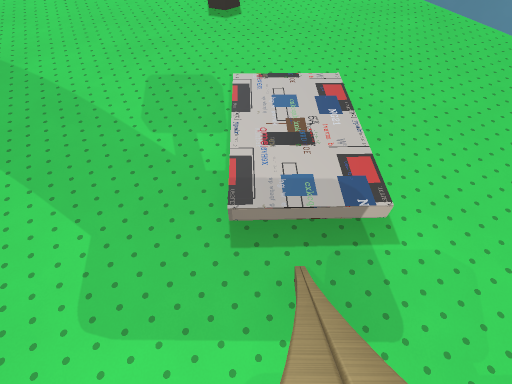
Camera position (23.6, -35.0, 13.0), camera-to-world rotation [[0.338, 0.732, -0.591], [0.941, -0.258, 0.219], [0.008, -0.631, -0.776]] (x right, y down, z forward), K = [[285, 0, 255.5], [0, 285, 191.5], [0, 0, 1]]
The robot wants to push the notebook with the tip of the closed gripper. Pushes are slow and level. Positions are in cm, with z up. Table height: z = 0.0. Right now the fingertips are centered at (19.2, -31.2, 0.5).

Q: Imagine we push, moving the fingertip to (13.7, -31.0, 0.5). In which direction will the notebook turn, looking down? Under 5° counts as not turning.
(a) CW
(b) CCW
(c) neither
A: a

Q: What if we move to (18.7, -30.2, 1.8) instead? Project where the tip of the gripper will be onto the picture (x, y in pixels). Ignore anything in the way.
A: (317, 242)
